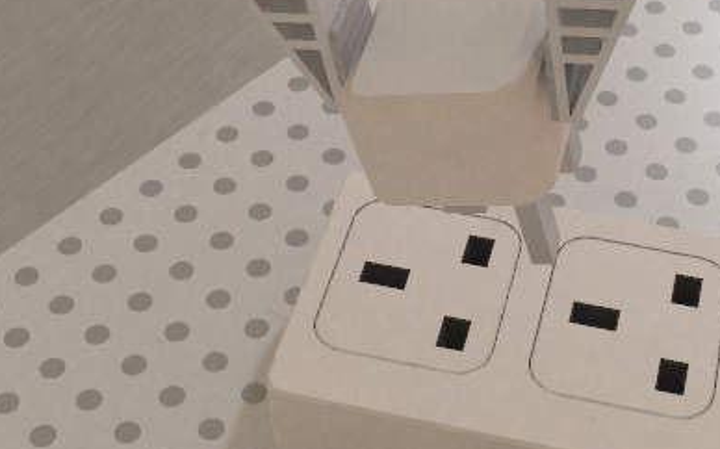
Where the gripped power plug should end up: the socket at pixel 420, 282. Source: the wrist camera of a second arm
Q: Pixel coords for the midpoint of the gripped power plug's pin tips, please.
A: (508, 206)
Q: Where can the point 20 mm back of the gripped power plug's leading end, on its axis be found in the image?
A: (482, 127)
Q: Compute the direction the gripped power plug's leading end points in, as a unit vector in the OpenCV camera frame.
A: [0.24, 0.67, 0.70]
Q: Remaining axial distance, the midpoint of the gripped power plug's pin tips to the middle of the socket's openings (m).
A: 0.0342 m
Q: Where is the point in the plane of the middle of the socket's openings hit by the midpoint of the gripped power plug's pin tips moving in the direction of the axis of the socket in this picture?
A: (500, 322)
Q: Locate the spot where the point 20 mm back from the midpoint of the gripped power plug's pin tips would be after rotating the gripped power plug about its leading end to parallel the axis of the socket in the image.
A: (513, 128)
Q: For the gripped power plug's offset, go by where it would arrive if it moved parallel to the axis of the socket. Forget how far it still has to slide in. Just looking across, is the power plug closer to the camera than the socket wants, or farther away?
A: closer
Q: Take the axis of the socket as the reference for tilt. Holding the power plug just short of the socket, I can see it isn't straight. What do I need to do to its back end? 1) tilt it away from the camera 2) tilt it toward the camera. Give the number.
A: 2
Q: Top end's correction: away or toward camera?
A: toward
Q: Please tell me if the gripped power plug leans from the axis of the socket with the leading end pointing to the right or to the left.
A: Right
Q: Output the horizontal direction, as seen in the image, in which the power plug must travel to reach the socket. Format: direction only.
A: left
